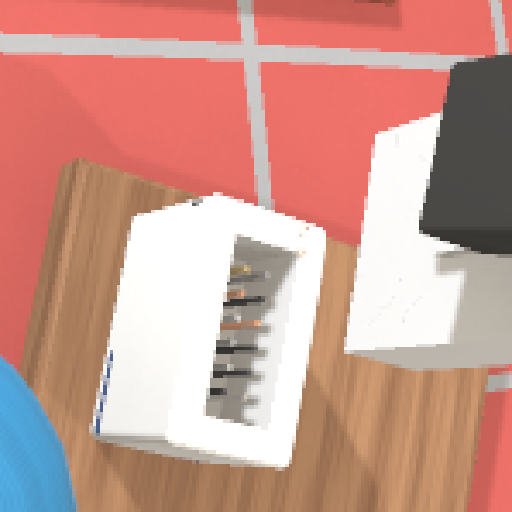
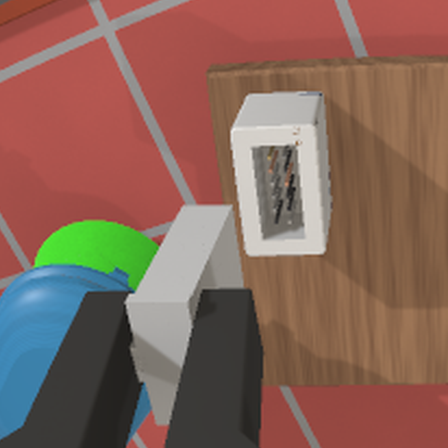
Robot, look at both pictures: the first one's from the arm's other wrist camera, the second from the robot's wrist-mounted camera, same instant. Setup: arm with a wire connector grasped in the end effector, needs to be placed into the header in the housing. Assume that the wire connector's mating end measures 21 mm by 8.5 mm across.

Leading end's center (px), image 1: (394, 252)
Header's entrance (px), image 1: (253, 332)
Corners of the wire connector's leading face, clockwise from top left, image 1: (373, 134), (442, 159), (413, 370), (341, 352)
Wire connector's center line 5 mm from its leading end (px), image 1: (426, 246)
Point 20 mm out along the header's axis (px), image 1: (355, 322)
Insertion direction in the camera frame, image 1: [-0.35, 0.14, 0.93]
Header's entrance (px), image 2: (278, 194)
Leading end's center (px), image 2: (216, 259)
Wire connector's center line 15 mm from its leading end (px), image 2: (194, 309)
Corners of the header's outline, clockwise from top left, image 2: (251, 146), (296, 144), (305, 239), (262, 240)
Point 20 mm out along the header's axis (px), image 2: (266, 242)
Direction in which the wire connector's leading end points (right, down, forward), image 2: [0.09, -0.54, 0.84]
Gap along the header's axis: 33.2 mm
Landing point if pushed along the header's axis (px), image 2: (246, 175)
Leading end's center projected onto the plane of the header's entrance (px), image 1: (214, 281)
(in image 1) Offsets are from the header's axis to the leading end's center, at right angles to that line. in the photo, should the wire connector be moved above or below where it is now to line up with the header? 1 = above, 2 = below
2
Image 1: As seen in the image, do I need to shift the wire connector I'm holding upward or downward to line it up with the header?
downward
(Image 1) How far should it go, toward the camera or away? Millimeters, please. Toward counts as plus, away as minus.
-4.5 mm
